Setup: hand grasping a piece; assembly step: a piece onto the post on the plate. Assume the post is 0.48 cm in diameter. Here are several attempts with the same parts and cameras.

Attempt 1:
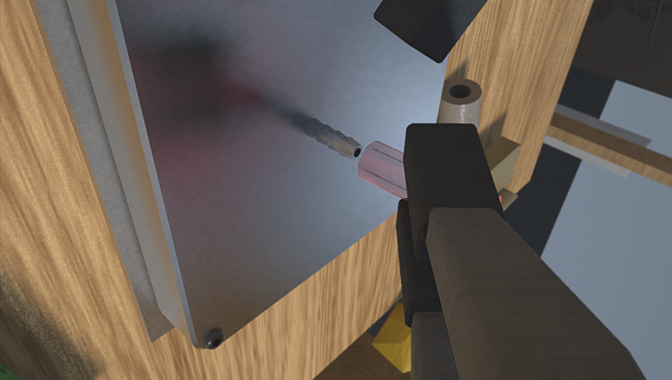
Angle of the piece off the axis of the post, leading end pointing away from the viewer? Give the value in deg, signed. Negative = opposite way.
-3.4
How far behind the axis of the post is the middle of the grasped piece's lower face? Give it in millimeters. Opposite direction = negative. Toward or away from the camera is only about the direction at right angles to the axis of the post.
0.1
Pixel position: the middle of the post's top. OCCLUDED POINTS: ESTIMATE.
(357, 152)
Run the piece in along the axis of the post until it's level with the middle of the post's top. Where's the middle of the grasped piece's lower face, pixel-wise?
(357, 152)

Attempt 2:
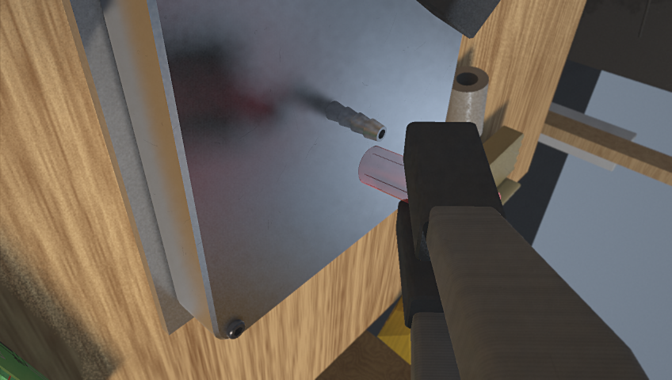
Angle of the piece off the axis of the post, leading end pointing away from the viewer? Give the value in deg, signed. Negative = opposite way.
2.8
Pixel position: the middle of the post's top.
(381, 134)
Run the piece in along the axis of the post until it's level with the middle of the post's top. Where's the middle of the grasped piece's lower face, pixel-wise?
(367, 163)

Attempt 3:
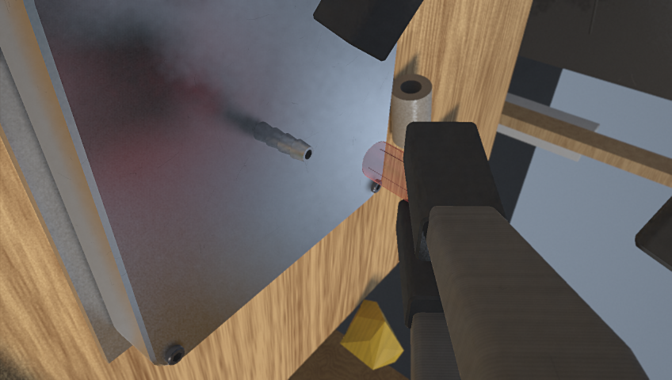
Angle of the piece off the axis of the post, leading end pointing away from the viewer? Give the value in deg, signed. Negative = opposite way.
12.1
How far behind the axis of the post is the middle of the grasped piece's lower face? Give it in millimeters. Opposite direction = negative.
9.1
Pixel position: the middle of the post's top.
(308, 154)
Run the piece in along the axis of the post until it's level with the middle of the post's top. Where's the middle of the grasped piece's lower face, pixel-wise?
(337, 141)

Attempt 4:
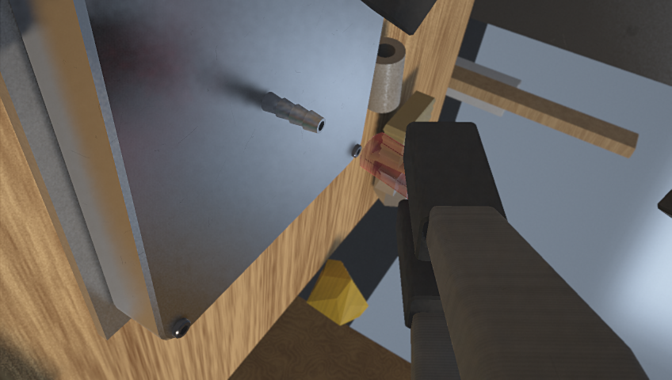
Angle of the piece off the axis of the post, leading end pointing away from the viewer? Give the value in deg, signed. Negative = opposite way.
8.9
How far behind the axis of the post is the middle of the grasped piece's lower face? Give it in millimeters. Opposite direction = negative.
3.0
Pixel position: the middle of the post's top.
(321, 126)
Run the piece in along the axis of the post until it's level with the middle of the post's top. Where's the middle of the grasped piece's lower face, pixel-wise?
(325, 128)

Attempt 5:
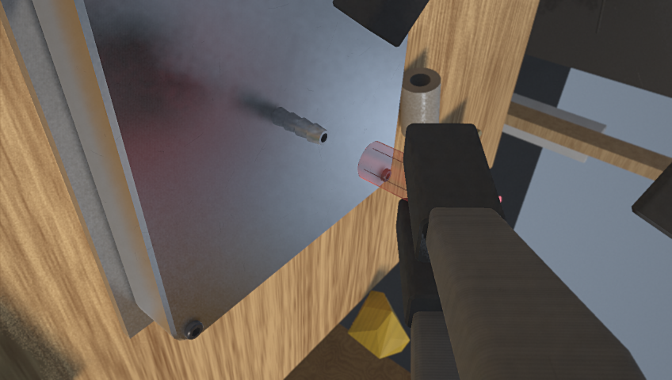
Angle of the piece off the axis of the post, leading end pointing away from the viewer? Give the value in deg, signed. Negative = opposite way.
0.0
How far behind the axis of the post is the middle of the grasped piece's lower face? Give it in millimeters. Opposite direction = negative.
0.0
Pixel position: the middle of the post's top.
(324, 137)
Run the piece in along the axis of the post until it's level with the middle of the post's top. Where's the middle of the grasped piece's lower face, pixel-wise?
(324, 137)
